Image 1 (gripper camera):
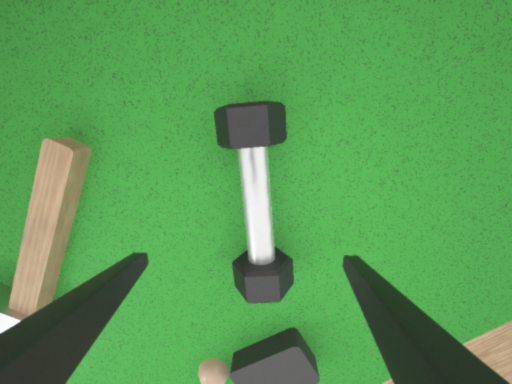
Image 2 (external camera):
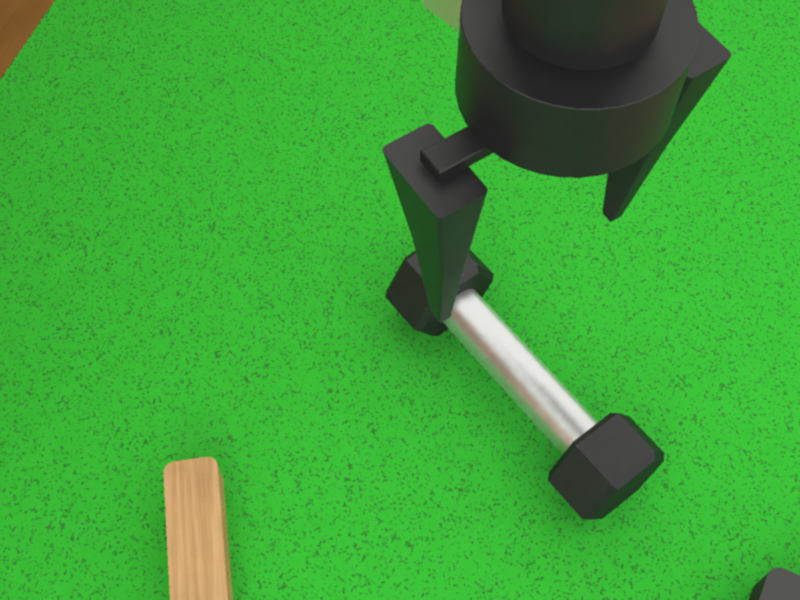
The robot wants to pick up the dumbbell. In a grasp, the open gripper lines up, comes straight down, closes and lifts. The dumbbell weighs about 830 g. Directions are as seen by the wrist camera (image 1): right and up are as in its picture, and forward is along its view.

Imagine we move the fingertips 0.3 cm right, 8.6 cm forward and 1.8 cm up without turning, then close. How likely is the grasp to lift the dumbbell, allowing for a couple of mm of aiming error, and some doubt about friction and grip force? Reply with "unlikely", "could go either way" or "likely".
unlikely

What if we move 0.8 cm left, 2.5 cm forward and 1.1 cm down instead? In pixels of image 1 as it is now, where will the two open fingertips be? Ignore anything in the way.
[153, 266] and [312, 269]

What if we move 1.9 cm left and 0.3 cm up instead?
[106, 252] and [300, 255]
